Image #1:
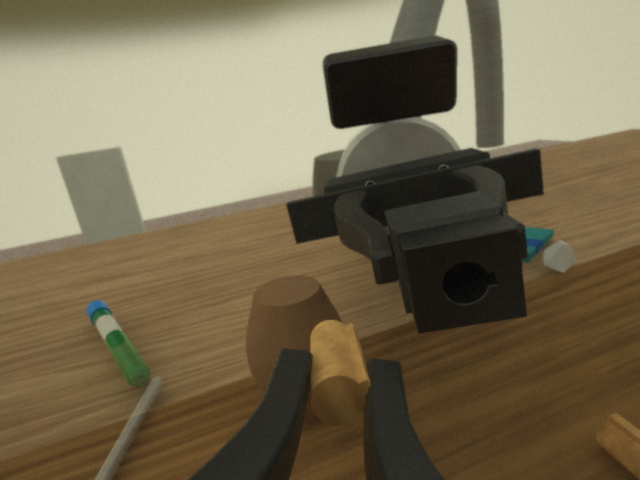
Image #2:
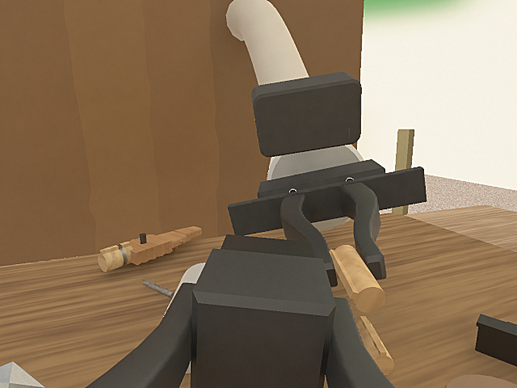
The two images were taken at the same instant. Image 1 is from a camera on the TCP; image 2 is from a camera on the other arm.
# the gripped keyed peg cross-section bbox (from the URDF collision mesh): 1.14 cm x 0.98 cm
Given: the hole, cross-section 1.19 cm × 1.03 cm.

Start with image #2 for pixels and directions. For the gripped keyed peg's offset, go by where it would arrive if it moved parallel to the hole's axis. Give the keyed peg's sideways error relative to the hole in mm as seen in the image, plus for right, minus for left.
+29.8 mm

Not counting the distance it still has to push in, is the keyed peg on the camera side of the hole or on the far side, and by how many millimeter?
On the far side, 17.4 mm.

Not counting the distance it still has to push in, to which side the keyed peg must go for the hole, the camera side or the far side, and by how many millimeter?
To the camera side, 17.4 mm.

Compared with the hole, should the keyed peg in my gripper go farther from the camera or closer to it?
It should go closer to the camera.

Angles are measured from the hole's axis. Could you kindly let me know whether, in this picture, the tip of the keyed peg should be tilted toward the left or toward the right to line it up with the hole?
The tip should be tilted toward the left.

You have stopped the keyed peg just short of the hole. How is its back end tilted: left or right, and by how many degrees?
Left, 6°

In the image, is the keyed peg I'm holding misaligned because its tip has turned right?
Yes

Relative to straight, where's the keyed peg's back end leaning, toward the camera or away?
It's leaning toward the camera.
